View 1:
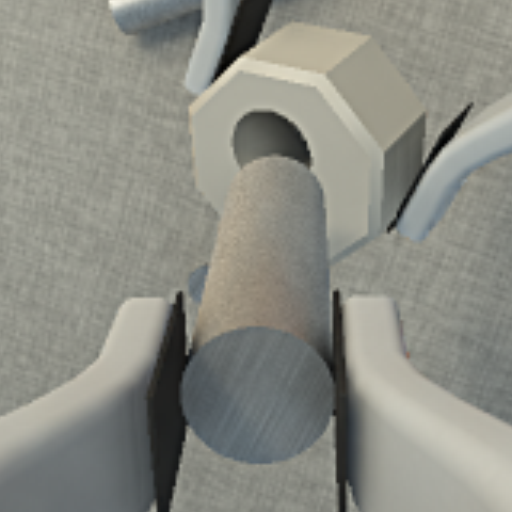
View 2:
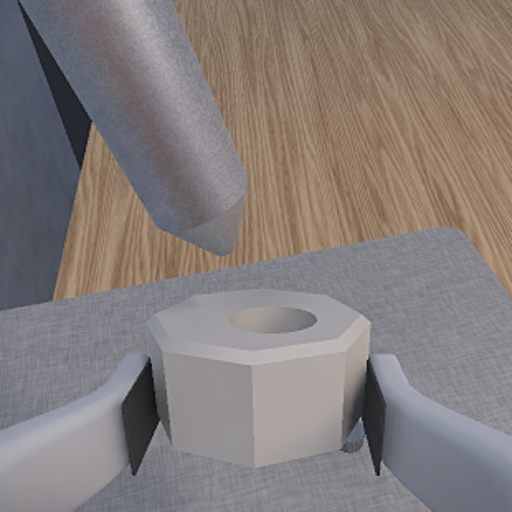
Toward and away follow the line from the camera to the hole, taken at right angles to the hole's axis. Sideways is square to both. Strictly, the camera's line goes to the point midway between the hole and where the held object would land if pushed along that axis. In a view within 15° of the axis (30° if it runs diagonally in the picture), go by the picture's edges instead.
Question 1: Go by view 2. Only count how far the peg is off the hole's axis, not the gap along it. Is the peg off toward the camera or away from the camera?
toward the camera
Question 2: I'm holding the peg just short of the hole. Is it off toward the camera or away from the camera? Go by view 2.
It's off toward the camera.
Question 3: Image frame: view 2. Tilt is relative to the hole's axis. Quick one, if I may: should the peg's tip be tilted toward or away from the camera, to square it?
Toward
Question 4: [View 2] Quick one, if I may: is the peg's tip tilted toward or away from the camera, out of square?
Away
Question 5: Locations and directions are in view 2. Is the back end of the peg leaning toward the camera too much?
Yes
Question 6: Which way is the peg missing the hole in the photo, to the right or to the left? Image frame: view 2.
It's missing it to the left.
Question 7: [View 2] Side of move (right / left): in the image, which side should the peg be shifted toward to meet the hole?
Right
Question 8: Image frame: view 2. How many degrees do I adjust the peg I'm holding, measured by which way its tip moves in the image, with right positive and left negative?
-21°
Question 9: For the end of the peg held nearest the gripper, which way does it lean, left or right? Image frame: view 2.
left
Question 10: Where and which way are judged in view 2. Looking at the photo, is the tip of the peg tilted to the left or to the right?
To the right.
